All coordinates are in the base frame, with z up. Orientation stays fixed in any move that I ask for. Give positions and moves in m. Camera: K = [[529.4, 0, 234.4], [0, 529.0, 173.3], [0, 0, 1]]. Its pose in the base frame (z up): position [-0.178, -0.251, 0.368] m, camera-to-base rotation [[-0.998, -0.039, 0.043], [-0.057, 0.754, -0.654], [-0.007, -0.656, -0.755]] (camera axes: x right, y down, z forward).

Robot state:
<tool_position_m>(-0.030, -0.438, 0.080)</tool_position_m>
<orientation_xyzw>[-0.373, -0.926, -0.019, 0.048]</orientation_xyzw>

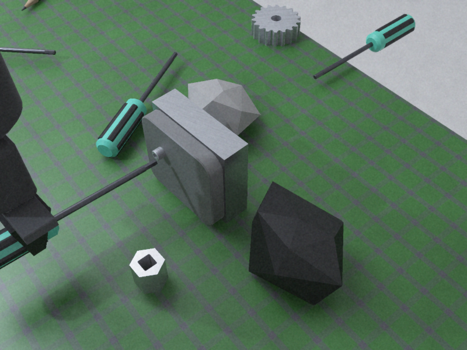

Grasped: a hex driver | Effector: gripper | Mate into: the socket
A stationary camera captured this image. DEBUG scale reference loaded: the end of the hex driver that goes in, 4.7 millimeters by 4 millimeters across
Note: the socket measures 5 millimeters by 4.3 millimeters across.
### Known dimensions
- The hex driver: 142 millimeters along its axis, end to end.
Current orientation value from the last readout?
[-0.373, -0.926, -0.019, 0.048]
